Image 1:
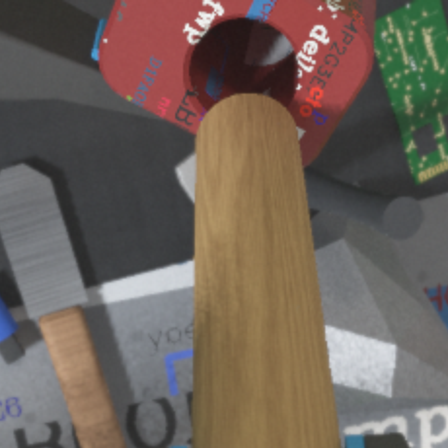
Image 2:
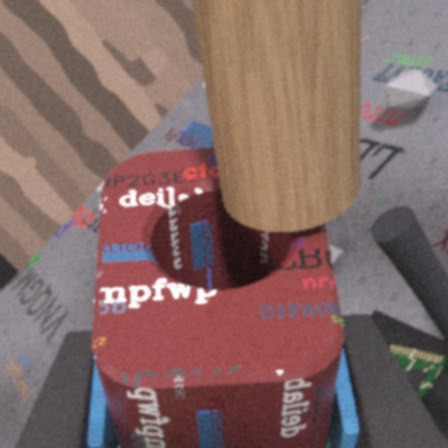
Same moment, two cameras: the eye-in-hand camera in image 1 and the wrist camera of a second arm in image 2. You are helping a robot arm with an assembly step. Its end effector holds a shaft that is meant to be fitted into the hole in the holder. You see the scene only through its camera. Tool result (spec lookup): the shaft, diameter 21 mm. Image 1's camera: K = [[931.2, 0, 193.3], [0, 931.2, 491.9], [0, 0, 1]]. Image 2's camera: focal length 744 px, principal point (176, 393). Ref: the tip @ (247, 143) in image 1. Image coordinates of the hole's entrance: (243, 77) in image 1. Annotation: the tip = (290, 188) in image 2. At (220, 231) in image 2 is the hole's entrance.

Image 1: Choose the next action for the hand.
Swing the shaft's back end 7° left and 4° away from the camera, pivoting on its tip. Shift the shaft 3.4 mm left and 12.6 mm towards the camera. Then push it straight in.
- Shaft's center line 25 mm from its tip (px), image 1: (251, 209)
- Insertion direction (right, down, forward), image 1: [0.14, -0.77, 0.63]
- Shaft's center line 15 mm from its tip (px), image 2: (283, 98)
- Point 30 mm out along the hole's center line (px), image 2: (212, 45)
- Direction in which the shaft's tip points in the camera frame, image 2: [0.18, 0.63, 0.75]
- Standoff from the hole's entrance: 1.6 mm
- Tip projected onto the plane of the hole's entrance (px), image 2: (289, 196)
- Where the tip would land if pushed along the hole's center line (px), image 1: (247, 139)

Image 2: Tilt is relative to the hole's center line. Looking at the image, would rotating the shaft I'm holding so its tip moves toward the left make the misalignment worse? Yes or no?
No

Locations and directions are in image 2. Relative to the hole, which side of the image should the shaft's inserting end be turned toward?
Left
